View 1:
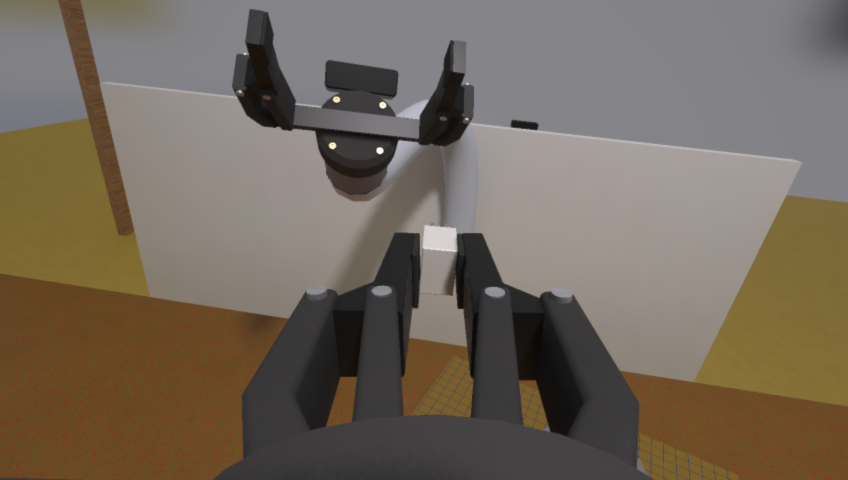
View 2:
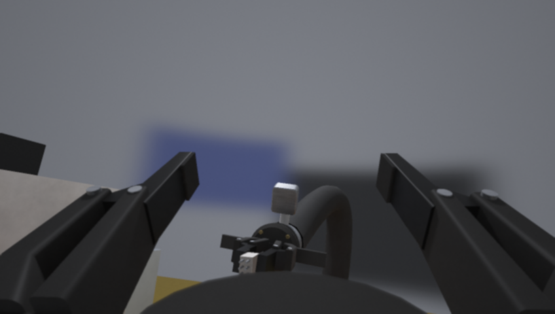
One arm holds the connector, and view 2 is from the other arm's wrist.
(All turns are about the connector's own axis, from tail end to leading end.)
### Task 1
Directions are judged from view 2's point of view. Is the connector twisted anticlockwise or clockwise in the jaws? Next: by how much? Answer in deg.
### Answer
5 degrees anticlockwise
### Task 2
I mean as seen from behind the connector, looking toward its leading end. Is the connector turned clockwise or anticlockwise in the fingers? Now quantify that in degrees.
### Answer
5 degrees clockwise
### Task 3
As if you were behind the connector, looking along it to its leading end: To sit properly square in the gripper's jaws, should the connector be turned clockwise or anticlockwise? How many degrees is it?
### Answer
5 degrees anticlockwise
